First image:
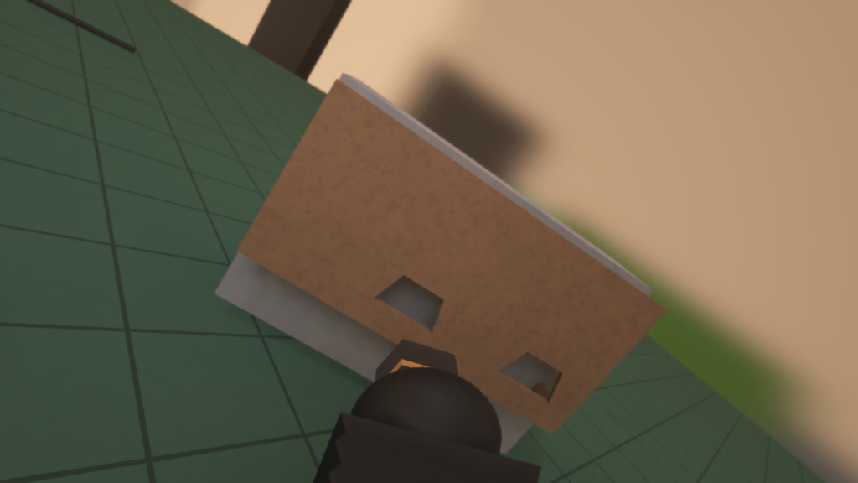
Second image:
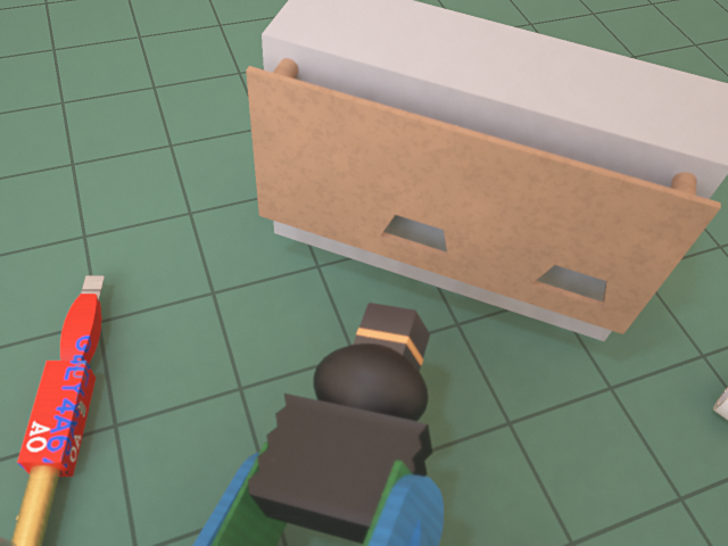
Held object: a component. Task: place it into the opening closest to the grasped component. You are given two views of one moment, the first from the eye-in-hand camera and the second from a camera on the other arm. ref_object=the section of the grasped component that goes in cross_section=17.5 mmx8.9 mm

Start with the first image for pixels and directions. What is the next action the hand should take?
Twist the component 13.1° clockwise, as seen from its tail end. Move the component 0.21 cm left and 0.14 cm toward the camera. Then slide it straight in.
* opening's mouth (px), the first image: (413, 302)
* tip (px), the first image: (421, 362)
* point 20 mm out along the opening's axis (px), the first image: (412, 340)
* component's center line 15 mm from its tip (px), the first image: (424, 411)
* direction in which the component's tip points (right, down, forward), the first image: [-0.05, -0.33, 0.94]
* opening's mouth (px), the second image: (416, 234)
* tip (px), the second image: (394, 316)
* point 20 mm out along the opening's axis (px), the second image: (393, 292)
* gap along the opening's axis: 2.67 cm
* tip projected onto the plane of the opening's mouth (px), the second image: (425, 237)
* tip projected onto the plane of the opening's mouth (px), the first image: (420, 306)
